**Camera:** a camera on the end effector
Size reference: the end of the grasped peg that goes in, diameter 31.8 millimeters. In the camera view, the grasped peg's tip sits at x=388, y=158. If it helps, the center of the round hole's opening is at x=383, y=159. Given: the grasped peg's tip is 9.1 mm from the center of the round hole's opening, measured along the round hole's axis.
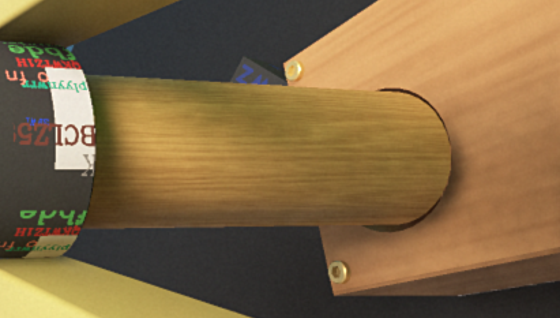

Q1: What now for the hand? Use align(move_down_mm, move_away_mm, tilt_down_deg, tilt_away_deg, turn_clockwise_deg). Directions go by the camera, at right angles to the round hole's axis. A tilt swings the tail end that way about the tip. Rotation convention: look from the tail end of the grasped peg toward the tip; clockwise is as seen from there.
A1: align(0.5, 9.8, -2, 1, 0)
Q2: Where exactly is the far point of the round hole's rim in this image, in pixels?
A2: x=328, y=155
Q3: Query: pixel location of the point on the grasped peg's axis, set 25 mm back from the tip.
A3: x=302, y=156
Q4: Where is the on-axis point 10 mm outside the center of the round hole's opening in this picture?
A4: x=352, y=157
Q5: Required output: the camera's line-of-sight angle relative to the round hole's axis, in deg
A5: 43
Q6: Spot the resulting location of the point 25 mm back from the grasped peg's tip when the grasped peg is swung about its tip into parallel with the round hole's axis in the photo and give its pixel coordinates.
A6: x=301, y=152
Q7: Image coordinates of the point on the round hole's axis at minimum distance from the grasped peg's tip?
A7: x=355, y=157
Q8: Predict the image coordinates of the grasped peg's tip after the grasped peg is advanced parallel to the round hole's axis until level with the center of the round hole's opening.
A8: x=417, y=160
